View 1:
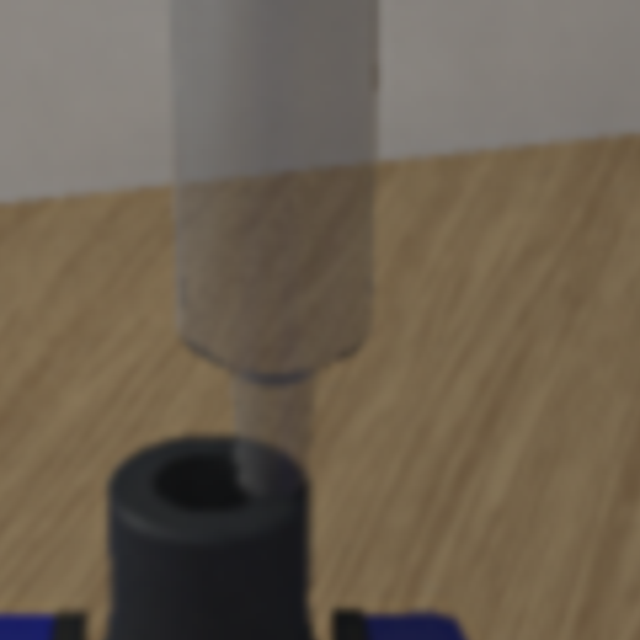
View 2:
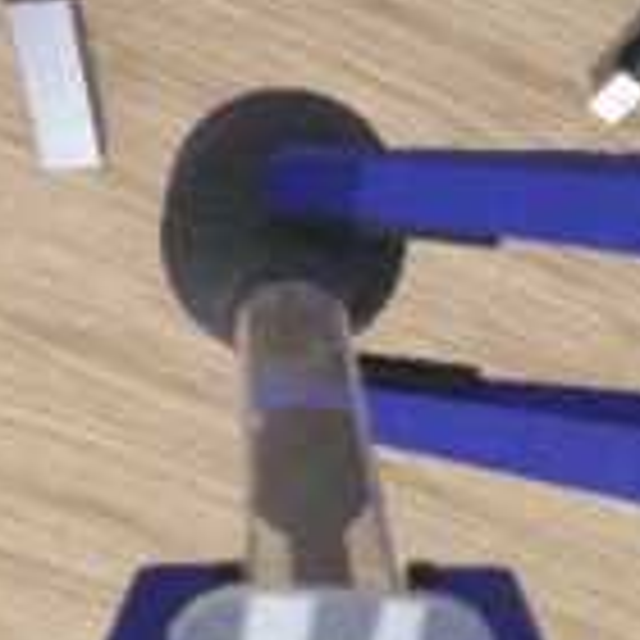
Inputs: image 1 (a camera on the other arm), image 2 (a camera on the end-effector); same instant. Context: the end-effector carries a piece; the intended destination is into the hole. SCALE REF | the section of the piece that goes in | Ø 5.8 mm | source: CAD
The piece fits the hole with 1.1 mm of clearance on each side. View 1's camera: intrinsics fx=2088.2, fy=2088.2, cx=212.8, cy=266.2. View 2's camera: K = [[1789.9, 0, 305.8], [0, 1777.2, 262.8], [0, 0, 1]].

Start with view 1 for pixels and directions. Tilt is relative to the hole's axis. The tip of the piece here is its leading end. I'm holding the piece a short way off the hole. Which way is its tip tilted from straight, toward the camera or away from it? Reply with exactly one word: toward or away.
away

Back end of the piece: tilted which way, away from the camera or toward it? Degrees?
Toward the camera, 2.0°

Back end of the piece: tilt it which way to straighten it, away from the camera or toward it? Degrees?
Away from the camera, 2.0°

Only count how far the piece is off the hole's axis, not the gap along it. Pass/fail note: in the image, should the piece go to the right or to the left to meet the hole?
To the left

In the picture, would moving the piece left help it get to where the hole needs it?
Yes

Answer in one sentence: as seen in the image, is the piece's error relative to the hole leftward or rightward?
Its error is rightward.
